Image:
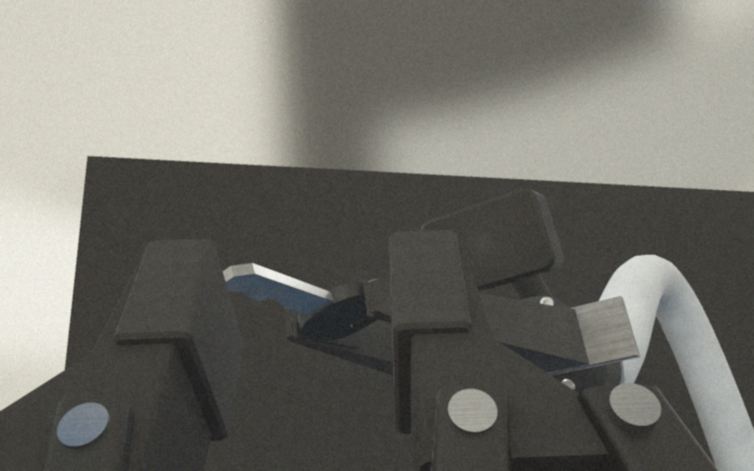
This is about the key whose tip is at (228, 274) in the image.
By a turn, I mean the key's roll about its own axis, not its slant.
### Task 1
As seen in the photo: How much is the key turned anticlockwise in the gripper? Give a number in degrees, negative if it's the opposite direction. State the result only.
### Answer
15
